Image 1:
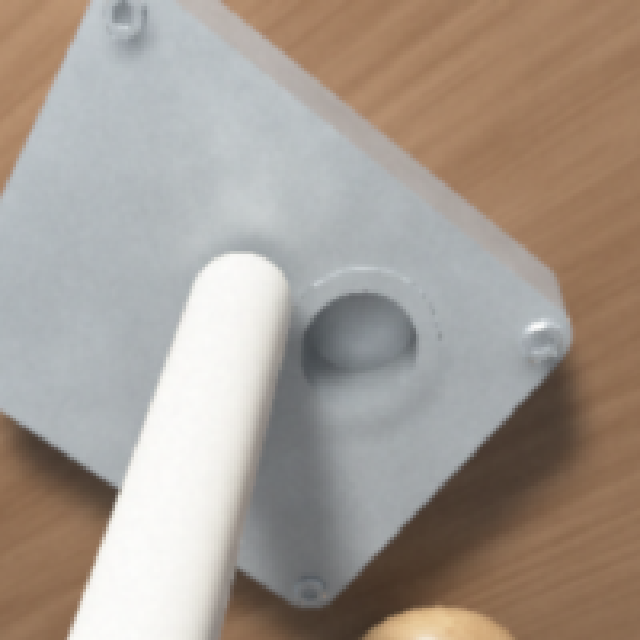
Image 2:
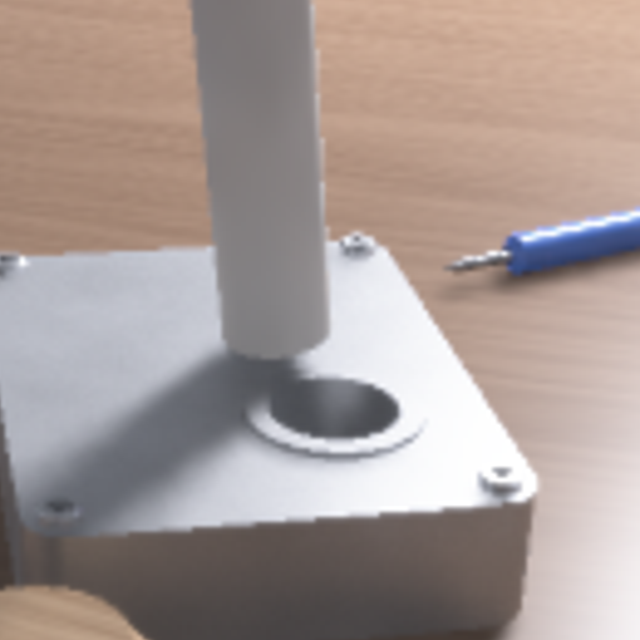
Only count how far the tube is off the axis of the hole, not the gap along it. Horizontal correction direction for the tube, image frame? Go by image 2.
right
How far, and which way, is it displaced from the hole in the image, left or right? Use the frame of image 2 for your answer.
10 mm left
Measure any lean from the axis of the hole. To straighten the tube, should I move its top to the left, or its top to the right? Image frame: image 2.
Top to the right
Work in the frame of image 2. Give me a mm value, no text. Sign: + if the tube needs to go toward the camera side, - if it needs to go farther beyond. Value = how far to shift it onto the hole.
21
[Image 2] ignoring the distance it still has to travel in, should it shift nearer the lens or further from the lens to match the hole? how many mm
nearer the lens, 21 mm
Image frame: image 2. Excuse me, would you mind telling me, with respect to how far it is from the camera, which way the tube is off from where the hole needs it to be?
Too far from the camera
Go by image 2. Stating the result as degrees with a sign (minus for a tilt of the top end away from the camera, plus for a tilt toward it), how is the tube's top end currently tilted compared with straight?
+5°
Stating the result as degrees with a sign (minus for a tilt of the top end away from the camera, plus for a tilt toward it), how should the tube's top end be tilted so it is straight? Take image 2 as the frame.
-5°
